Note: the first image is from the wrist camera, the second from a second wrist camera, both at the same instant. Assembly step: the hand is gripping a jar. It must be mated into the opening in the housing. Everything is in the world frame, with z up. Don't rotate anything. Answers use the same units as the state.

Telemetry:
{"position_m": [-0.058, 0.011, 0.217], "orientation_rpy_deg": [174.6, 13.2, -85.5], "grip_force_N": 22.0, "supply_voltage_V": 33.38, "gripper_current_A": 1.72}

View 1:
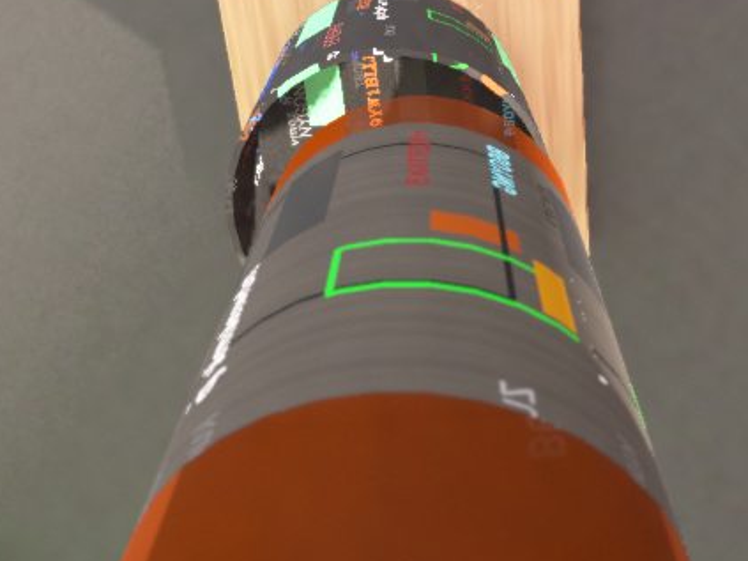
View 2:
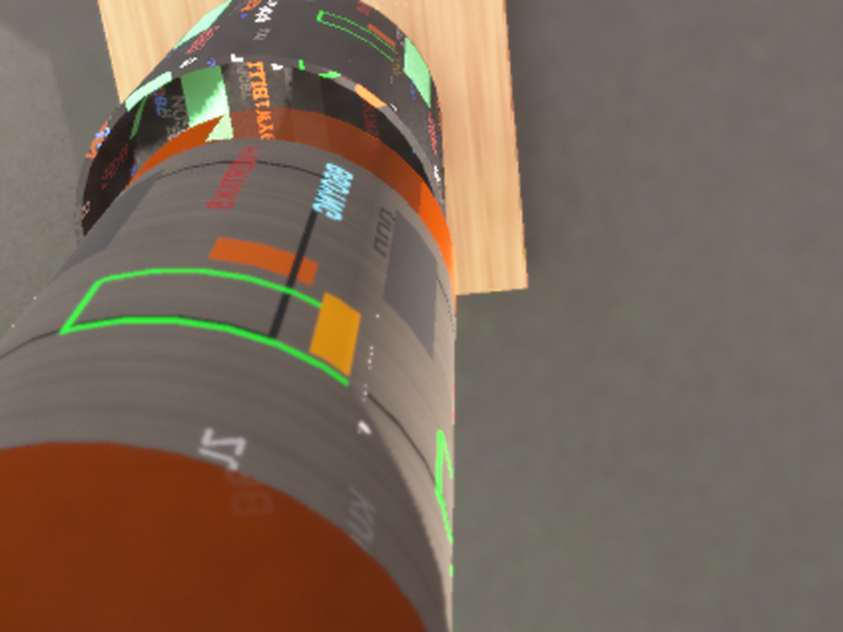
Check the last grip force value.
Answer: 22.0 N
